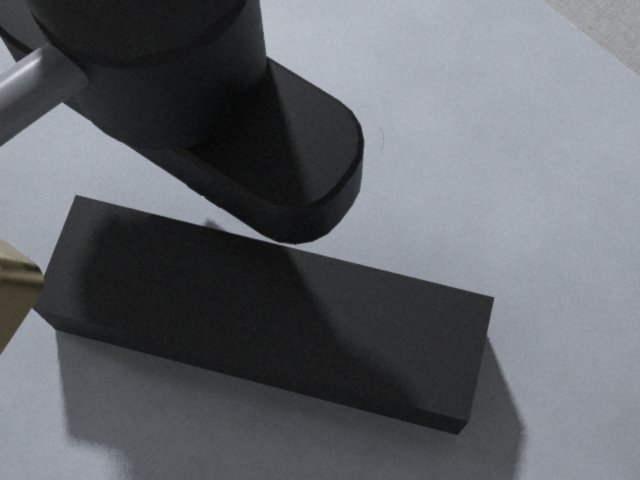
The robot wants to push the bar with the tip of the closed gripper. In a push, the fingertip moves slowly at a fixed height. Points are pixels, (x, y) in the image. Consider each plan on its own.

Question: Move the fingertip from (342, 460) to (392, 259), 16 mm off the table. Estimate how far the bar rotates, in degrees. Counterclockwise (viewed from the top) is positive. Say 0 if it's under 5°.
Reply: 41

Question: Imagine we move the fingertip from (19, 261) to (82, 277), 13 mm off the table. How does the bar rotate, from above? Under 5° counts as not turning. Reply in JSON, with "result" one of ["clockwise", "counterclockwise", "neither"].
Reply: {"result": "neither"}
